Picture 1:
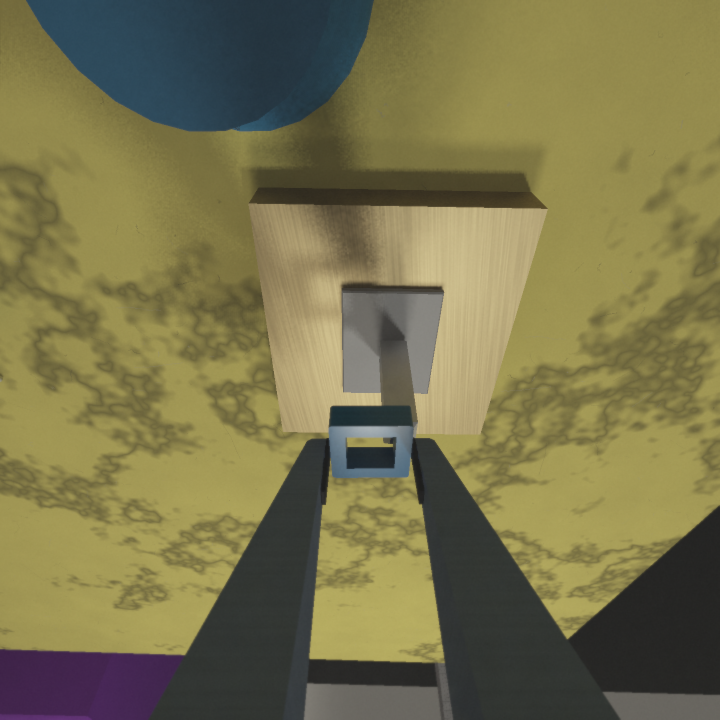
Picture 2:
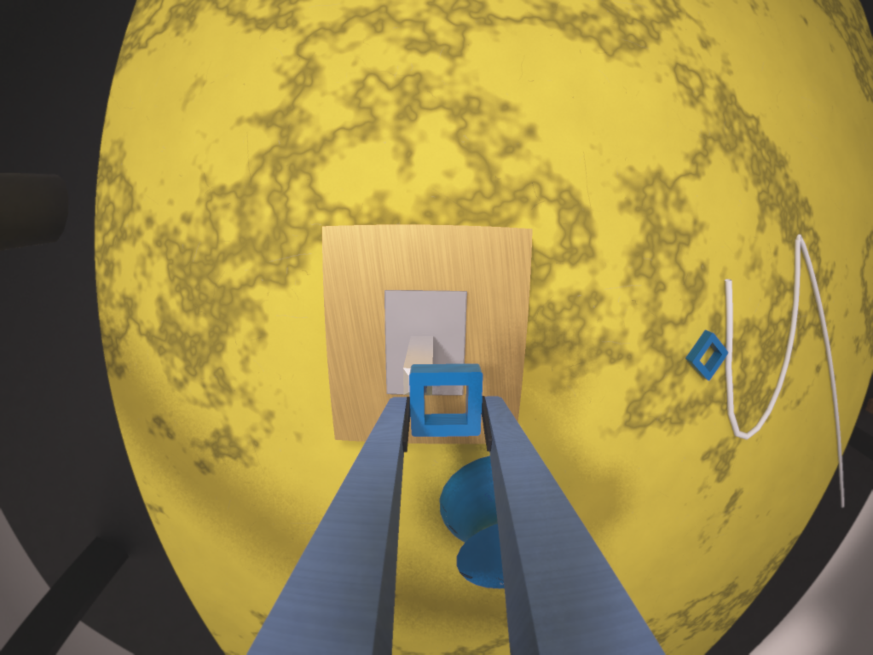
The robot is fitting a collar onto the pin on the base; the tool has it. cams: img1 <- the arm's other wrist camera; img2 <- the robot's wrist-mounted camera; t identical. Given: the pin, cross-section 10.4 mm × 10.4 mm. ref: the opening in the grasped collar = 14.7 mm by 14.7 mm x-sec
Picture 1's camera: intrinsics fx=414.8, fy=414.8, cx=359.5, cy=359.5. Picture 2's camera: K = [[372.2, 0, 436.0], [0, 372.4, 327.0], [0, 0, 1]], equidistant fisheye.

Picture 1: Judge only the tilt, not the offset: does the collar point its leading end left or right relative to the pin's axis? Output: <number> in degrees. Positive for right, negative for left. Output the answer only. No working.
0
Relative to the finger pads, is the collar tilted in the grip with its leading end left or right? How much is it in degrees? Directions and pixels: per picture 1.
0°
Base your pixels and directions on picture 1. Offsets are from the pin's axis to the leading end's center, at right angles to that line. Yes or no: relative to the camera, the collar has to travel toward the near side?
No
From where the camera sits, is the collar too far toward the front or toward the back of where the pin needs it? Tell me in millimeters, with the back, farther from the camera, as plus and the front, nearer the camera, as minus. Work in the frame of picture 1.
-4.6 mm
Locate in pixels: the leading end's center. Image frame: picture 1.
(370, 431)
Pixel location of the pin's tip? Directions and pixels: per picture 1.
(400, 437)
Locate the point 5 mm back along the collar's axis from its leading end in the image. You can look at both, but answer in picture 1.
(370, 444)
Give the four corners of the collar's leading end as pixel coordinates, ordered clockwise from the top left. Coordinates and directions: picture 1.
(329, 404), (411, 404), (406, 456), (333, 456)
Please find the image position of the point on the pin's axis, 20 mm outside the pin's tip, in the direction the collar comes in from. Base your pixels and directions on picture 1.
(405, 492)
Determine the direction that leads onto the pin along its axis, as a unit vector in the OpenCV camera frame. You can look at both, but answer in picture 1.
[0.00, -0.63, 0.78]
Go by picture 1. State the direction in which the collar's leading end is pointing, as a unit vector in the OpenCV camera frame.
[0.00, -0.63, 0.78]
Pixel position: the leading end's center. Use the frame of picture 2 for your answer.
(445, 395)
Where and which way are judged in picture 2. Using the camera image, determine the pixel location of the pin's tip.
(417, 384)
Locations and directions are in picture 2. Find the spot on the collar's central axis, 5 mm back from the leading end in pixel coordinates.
(445, 401)
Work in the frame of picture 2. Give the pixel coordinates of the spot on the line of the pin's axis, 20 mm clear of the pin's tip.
(414, 409)
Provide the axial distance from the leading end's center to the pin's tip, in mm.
1.1 mm
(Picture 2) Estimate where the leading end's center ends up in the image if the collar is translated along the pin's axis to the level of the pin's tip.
(445, 394)
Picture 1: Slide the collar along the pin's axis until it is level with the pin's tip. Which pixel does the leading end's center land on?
(370, 429)
